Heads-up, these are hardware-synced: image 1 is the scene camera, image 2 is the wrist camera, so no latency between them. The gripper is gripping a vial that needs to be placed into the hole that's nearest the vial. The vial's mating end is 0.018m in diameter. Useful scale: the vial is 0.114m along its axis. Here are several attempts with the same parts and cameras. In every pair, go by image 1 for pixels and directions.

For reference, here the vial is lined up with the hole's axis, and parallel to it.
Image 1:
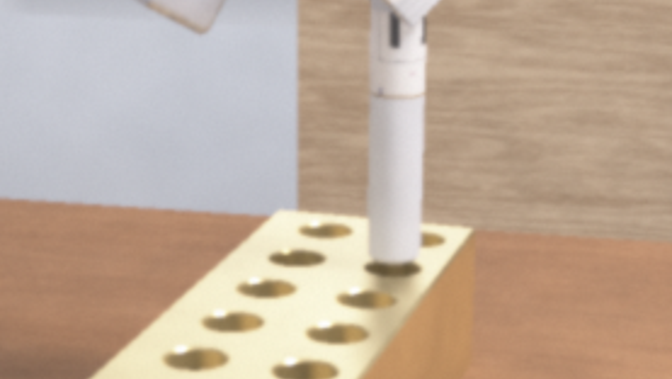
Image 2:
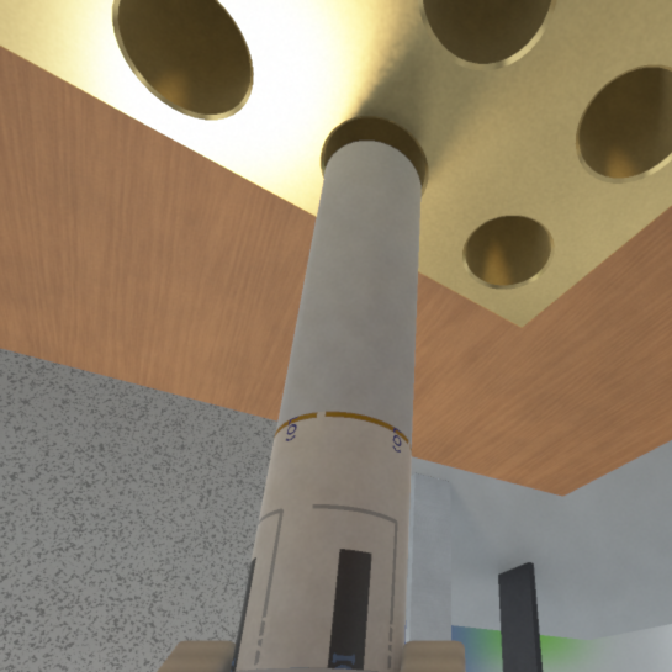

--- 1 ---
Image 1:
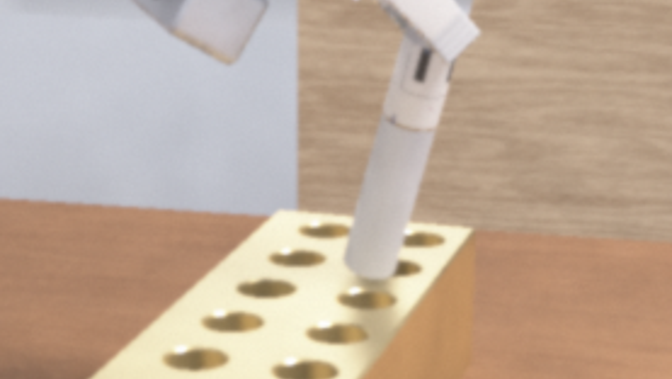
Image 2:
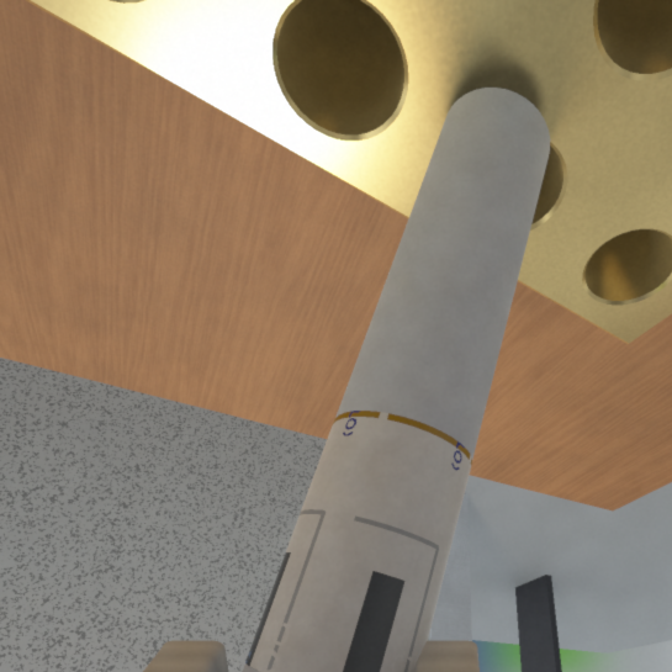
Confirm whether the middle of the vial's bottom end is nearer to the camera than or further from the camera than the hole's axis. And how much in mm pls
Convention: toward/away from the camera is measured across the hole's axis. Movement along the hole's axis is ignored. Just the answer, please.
7 mm nearer
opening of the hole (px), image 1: (393, 267)
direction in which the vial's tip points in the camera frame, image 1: [-0.25, 0.84, 0.49]

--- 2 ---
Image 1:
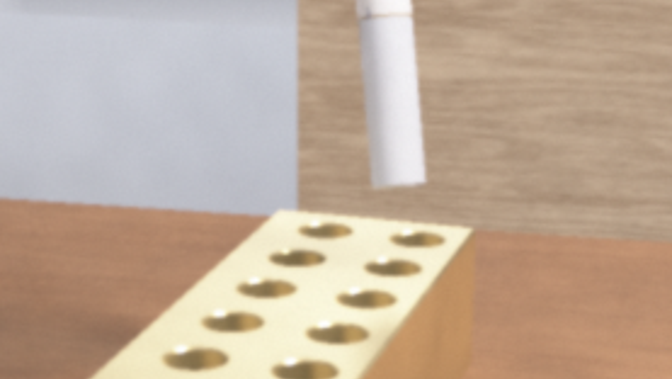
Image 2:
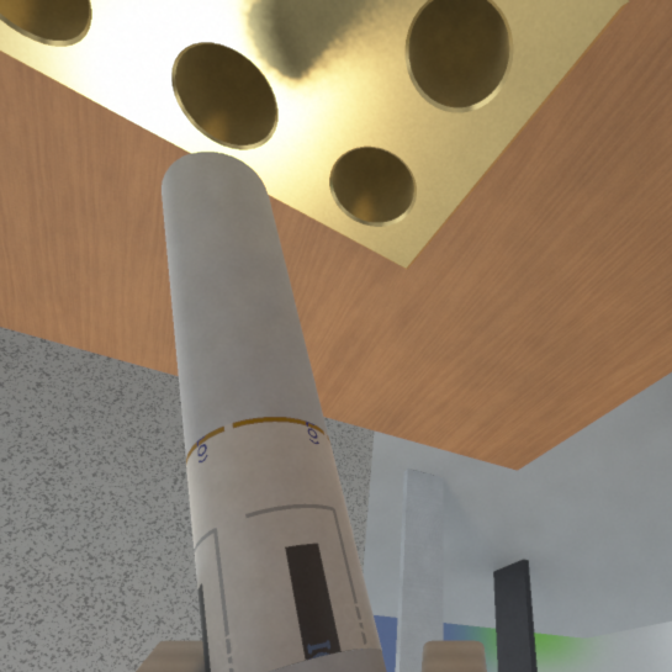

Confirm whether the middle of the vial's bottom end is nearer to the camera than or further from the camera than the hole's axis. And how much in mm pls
4 mm further
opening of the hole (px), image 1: (393, 267)
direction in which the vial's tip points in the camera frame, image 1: [0.08, 1.00, 0.04]

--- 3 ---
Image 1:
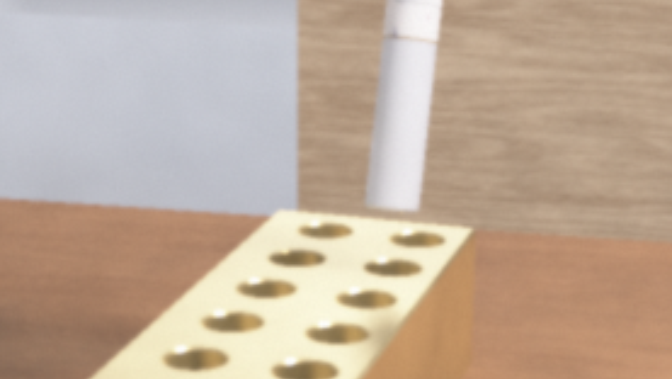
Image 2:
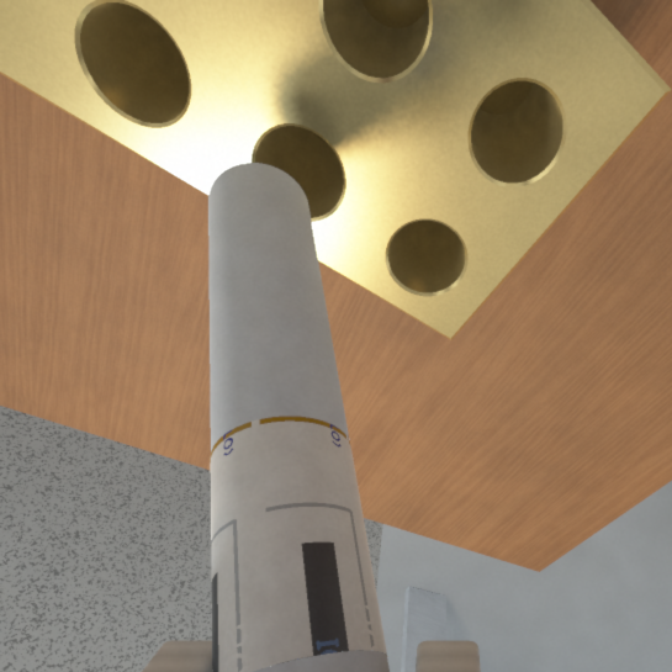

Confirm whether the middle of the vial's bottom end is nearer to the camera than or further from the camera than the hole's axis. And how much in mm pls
4 mm nearer
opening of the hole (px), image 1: (393, 267)
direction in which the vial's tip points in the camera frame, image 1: [-0.11, 0.99, 0.04]

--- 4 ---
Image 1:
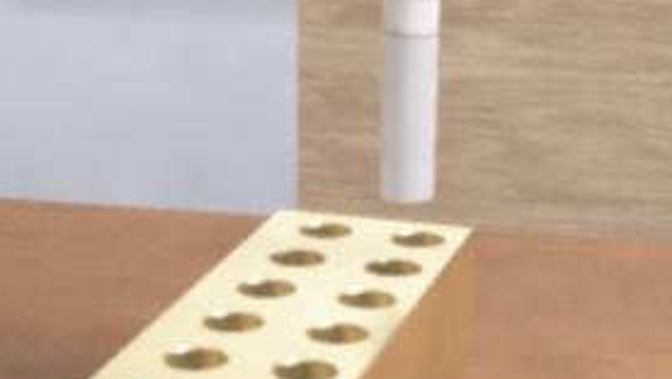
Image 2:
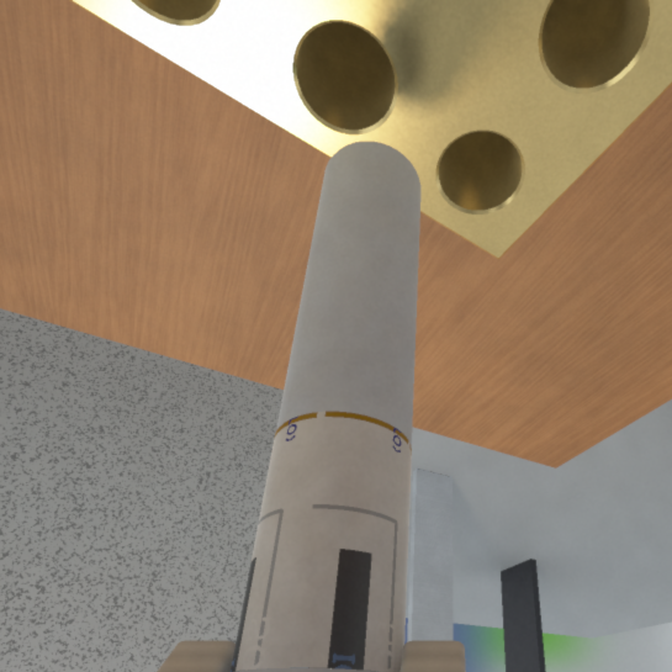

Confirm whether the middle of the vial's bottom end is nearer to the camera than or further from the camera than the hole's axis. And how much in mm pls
8 mm further
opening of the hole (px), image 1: (393, 267)
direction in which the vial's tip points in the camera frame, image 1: [-0.02, 0.94, 0.33]
